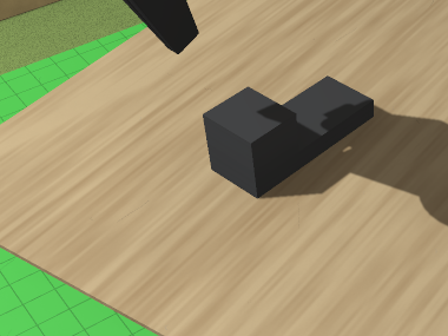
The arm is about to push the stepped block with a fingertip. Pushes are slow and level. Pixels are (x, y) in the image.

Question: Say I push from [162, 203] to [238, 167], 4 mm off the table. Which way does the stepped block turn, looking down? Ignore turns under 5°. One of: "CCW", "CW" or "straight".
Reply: straight
